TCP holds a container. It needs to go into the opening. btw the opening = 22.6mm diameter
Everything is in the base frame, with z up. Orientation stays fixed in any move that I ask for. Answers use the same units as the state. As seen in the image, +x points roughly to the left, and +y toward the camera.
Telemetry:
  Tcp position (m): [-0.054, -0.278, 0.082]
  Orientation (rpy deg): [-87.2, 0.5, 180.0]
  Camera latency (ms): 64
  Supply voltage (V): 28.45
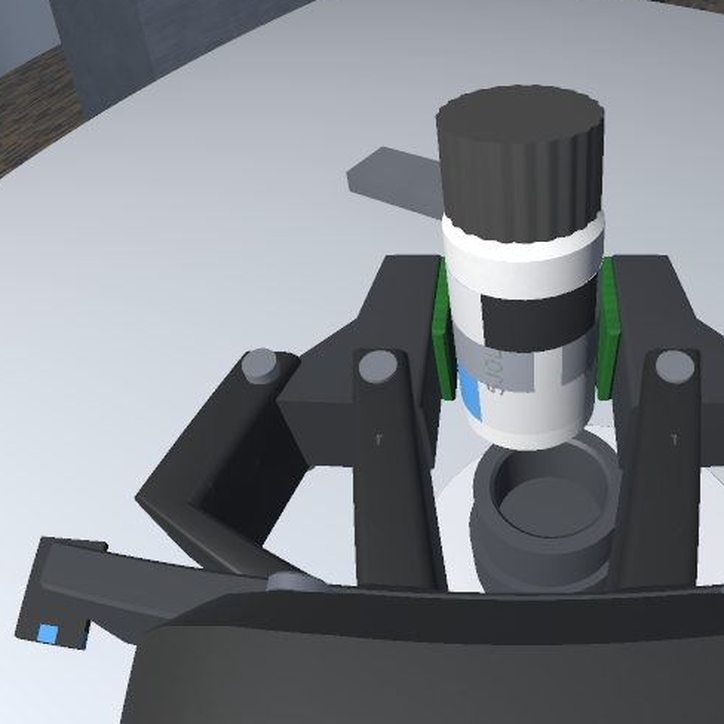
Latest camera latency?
64 ms
